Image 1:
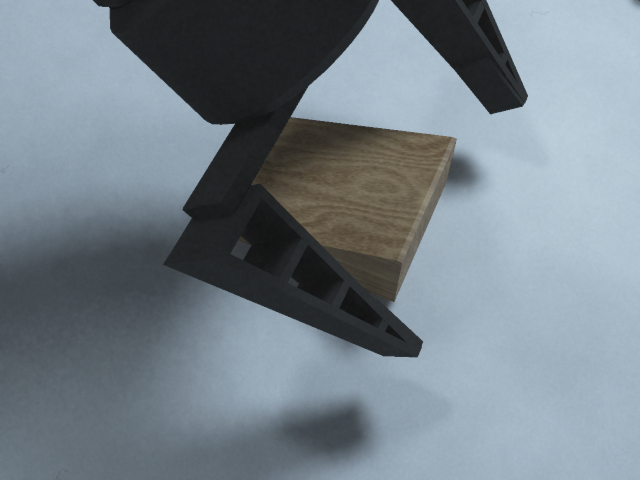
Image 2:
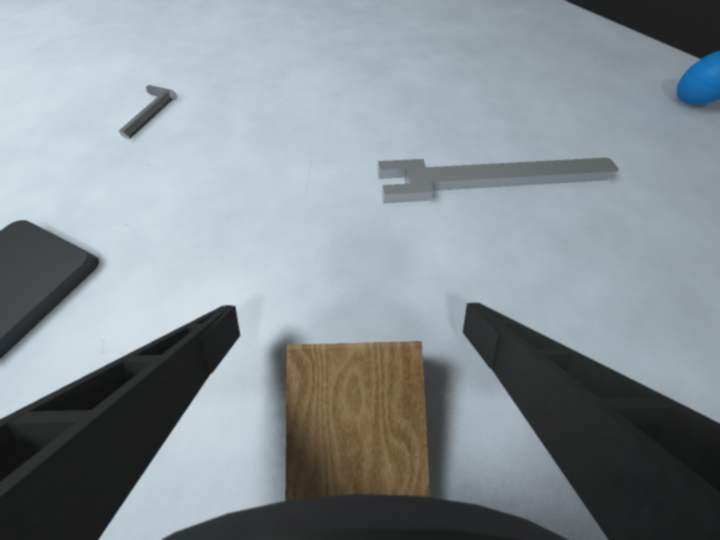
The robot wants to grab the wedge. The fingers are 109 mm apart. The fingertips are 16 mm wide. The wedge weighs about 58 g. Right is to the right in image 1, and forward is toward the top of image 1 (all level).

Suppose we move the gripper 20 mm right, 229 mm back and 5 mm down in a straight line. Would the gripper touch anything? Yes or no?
No
